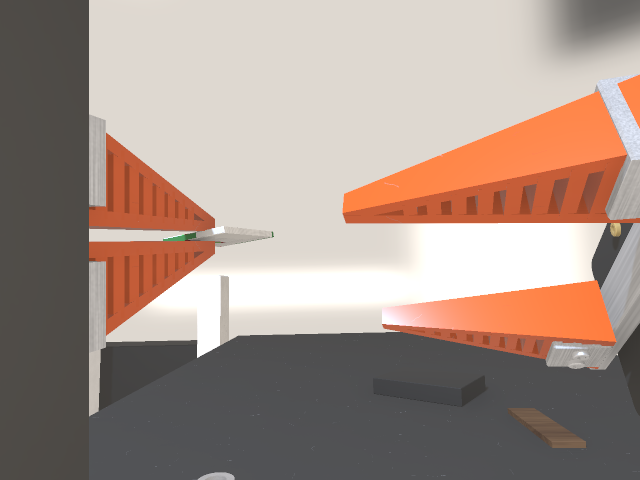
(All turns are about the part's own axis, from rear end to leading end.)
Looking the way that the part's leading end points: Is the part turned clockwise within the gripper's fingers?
no
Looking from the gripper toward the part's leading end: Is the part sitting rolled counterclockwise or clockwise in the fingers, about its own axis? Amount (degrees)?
counterclockwise, 9 degrees
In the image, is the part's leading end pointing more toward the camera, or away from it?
away
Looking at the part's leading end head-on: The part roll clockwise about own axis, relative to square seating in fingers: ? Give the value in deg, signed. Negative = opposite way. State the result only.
9
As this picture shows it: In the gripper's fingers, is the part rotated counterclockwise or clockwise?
counterclockwise
